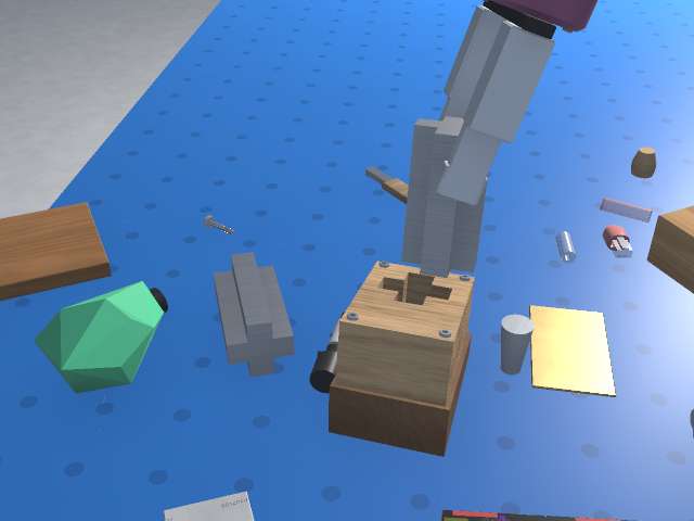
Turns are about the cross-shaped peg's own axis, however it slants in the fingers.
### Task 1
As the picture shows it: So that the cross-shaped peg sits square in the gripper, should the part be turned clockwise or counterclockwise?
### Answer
Counterclockwise
